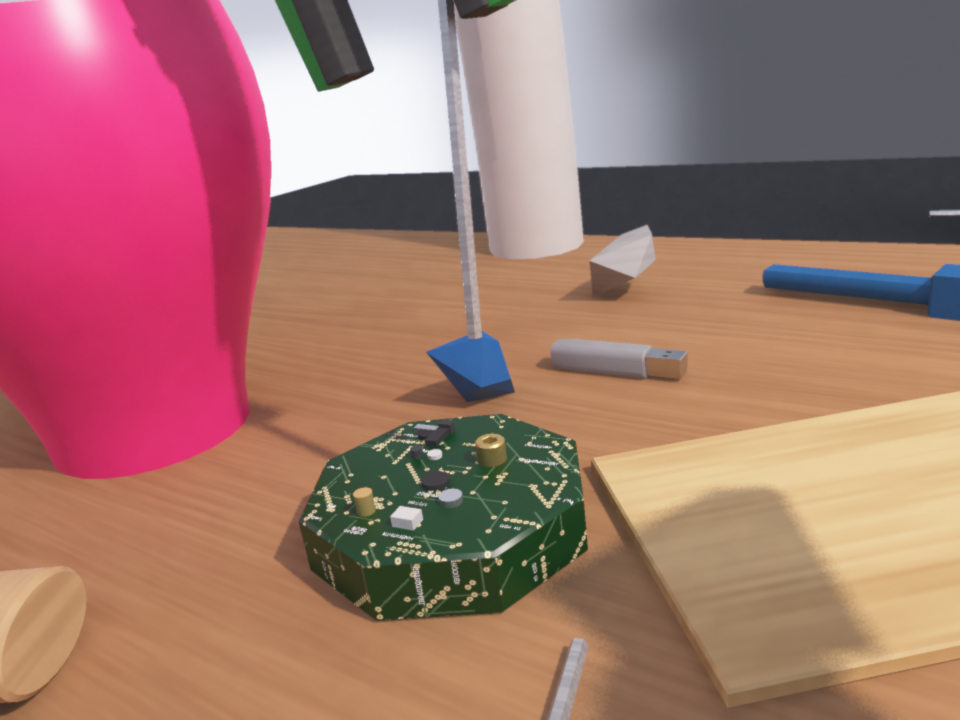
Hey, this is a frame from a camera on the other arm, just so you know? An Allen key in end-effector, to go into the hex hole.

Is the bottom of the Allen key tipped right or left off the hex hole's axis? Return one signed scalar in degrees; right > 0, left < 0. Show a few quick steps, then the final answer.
Bottom at (475, 338)
50 mm back along its center line: (455, 111)
If it were straight, that would be at (444, 112)
The difference has a component of 10.9 px right
At about 4.76 px/mm, that's 10.9 / 4.76 = 2.3 mm
Its rear end leans asin(2.3 / 50) = 3° that way, so its bottom points left
So: -3
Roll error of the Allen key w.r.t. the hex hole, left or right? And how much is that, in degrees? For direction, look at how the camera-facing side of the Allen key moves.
Can't tell exactly from this view: somewhere between 7° left and 22° right. A closer look or another angle would help.
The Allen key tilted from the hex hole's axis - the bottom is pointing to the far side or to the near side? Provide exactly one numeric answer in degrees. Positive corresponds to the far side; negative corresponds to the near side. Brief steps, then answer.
If it were straight, the Allen key would be seen about 70° from end-on
It's seen about 76° from end-on
Its rear end leans 76 - 70 = 6° to the far side, so its bottom points to the near side
So: -6
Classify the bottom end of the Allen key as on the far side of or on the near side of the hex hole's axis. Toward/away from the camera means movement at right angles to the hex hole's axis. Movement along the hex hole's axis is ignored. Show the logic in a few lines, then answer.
Bottom at (475, 338), hex hole at (489, 439)
Gap along the axis ≈ 27.7 mm
Pushed straight in, it lands at (489, 444)
Its miss has a component of 4.0 px to the near side
Scale that way ≈ 1.89 px/mm
Offset = 4.0 / 1.89 = 2.1 mm
So: near side
